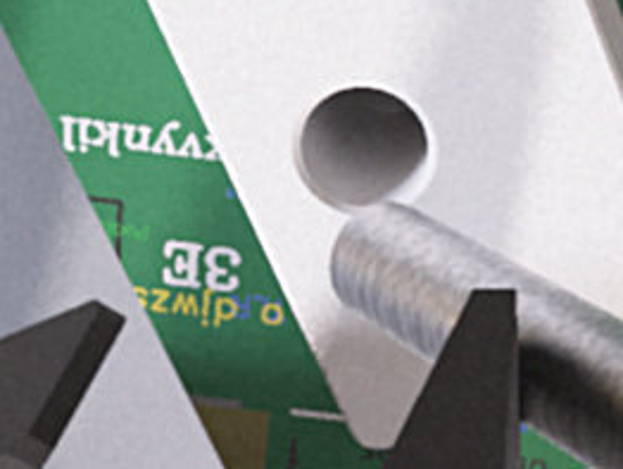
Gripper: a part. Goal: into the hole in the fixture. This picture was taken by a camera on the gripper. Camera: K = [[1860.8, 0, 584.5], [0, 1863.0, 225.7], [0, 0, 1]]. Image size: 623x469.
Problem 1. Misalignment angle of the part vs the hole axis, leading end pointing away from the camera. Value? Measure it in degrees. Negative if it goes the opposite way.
14
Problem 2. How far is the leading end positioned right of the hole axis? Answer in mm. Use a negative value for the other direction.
3.5
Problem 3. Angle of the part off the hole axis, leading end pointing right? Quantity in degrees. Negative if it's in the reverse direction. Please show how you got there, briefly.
Leading end at [382, 259]
30 mm back along its center line: [609, 393]
If it were straight, that would be at [337, 459]
The difference has a component of 250.8 px right
At about 16.3 px/mm, that's 250.8 / 16.3 = 15.4 mm
Its rear end leans asin(15.4 / 30) = 31° that way, so its leading end points left
Final answer: -31
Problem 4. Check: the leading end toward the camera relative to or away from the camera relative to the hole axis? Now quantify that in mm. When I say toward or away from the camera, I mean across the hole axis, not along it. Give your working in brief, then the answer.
Leading end at [382, 259], hole at [363, 149]
Gap along the axis ≈ 12.7 mm
Pushed straight in, it lands at [397, 196]
Its miss has a component of 37.2 px away from the camera
Scale that way ≈ 11.51 px/mm
Offset = 37.2 / 11.51 = 3.2 mm
Final answer: Away, 3.2 mm
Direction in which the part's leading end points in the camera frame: [-0.56, -0.26, 0.79]
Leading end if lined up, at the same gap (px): [346, 209]
